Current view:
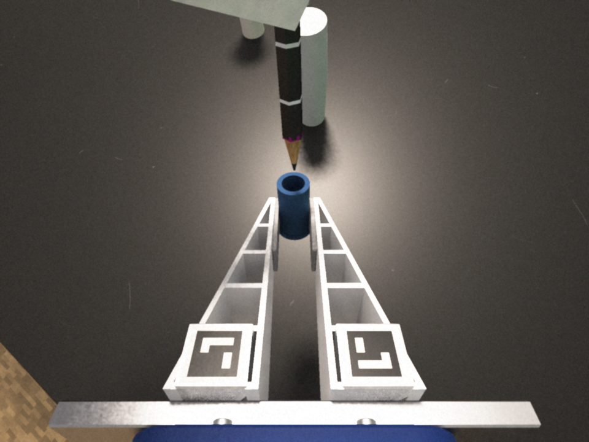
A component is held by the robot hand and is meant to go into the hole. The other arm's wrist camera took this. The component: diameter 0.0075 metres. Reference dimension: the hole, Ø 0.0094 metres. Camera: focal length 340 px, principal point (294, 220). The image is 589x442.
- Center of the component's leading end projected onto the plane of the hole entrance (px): (294, 187)
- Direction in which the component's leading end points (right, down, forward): [0.04, 0.67, 0.75]

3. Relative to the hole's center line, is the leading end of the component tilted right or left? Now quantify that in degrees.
Right, 1°
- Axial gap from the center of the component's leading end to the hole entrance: 9 mm
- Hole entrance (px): (293, 183)

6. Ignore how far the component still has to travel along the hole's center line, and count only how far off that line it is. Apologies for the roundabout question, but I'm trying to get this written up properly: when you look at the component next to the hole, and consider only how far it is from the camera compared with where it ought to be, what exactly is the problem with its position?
It's too close to the camera

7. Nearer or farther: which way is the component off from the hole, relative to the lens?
Nearer

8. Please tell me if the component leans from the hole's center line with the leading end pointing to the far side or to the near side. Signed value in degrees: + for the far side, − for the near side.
-2
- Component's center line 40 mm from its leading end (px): (289, 62)
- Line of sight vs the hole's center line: 46°
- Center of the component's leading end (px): (294, 170)
